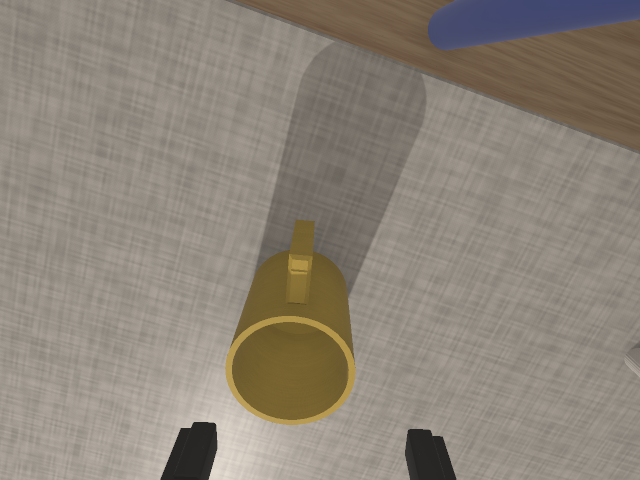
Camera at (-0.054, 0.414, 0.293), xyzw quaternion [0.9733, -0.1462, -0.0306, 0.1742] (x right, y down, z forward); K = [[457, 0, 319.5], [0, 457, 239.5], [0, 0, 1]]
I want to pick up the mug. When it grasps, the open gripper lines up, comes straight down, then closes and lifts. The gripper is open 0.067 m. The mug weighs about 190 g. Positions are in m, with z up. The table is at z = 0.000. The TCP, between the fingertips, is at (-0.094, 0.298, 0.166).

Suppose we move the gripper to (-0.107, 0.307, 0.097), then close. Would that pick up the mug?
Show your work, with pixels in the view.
Open fingertips: (217, 322) and (353, 327)
Their height above the table: 0.097 m
Way in: clear.
Between the pads: nothing. They close 0.005 m short of it.
Answer: No

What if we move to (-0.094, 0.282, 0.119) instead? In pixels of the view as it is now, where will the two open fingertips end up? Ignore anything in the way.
(252, 384) and (396, 389)

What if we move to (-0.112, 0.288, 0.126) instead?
(207, 395) and (356, 400)

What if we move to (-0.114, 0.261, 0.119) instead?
(229, 429) and (367, 434)

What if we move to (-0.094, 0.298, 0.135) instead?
(233, 379) and (393, 385)
